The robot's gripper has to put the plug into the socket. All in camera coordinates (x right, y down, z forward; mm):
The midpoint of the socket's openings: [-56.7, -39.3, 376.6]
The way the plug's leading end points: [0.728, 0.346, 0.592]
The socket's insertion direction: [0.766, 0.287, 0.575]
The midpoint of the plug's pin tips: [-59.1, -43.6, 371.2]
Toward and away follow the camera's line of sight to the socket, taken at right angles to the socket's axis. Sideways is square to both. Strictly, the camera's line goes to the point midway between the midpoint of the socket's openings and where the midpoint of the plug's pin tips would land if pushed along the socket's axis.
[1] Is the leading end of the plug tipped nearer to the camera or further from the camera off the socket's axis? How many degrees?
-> 1 degree further
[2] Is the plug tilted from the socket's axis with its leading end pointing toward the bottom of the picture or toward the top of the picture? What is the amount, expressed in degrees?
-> 4 degrees down
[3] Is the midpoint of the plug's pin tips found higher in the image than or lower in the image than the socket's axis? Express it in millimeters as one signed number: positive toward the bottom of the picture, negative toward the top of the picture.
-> -3
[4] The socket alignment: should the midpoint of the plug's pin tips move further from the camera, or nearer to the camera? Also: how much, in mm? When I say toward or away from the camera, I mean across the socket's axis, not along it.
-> 2 mm further
